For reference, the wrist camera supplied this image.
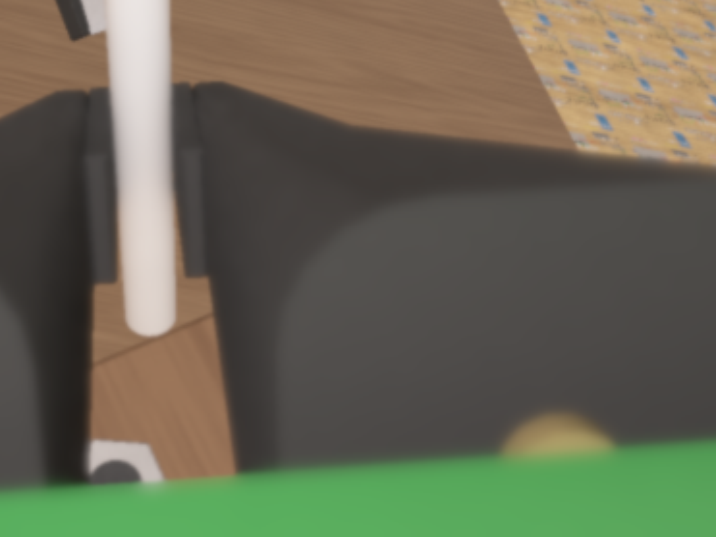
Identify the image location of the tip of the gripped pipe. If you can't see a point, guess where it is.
x=150, y=315

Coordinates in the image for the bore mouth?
x=114, y=487

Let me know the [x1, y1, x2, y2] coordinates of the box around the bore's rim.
[86, 459, 143, 516]

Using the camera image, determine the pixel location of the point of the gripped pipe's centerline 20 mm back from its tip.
x=145, y=203

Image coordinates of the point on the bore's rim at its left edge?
x=86, y=491

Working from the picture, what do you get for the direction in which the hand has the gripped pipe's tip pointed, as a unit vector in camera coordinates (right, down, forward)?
[0.01, 0.79, 0.61]

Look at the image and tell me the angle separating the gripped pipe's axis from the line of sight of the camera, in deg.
39

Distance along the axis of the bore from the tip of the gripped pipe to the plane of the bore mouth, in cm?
2.56 cm

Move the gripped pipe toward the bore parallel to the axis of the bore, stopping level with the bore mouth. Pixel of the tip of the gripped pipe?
x=156, y=409

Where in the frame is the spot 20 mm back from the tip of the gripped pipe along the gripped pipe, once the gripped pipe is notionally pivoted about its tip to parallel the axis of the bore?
x=144, y=221

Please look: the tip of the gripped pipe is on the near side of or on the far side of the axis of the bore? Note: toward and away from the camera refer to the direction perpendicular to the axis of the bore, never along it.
far side

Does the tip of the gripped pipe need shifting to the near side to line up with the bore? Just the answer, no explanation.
yes

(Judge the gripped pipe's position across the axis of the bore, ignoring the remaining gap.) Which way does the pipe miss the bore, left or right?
right

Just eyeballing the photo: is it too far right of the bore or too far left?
It's too far right.

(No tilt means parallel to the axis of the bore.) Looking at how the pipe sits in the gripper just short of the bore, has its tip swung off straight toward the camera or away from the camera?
Its tip has swung 8° toward the camera.

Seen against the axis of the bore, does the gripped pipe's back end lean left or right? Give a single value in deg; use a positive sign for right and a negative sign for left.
+1

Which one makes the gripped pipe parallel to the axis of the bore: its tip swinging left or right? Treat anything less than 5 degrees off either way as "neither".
neither
